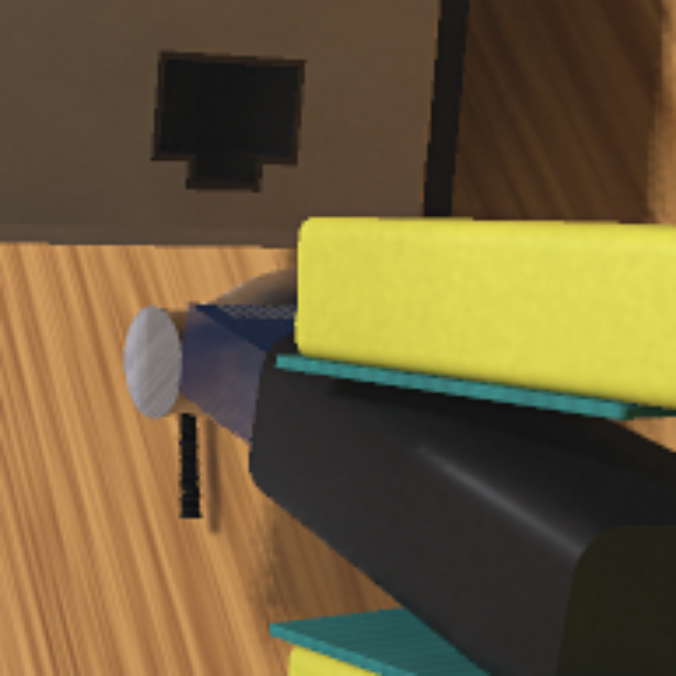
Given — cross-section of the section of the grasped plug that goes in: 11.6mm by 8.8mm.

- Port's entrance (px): [229, 109]
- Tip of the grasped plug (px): [253, 347]
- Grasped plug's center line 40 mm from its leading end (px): [590, 564]
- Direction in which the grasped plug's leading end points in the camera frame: [-0.26, -0.20, 0.94]
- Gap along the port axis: 10 mm
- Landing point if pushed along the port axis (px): [179, 324]
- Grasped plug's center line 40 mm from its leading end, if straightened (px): [673, 482]

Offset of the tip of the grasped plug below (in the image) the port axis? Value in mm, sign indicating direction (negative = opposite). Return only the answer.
18

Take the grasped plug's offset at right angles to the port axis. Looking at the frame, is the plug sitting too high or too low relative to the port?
Too low

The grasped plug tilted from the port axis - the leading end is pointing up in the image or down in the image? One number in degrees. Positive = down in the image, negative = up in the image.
-7

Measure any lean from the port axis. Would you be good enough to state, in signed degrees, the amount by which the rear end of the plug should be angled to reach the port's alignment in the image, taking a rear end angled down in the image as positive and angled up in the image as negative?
-7°

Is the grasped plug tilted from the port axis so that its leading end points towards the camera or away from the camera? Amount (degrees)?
Away, 6 deg

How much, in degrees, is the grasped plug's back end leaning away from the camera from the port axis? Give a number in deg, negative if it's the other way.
-6
